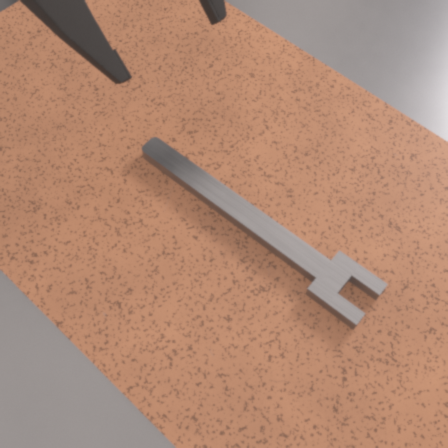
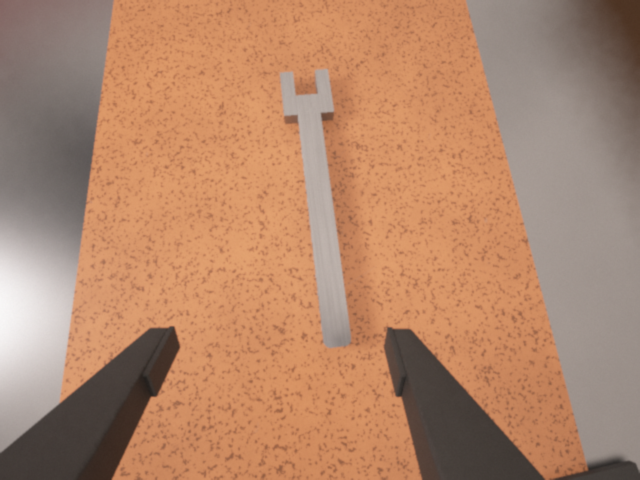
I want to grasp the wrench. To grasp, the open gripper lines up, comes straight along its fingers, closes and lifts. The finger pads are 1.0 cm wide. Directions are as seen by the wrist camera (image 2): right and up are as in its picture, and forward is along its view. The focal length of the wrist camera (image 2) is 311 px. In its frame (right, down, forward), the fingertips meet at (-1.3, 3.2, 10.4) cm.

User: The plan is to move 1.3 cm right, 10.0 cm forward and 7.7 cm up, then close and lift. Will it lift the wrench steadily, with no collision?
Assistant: Yes.

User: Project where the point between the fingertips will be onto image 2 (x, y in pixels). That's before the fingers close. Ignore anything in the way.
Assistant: (320, 172)

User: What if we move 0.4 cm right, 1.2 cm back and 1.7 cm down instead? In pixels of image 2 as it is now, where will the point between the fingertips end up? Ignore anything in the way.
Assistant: (290, 405)

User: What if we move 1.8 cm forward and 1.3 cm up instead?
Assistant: (288, 288)

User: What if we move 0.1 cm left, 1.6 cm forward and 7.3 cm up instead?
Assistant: (285, 134)

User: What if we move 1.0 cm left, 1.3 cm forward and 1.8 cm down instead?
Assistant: (259, 373)
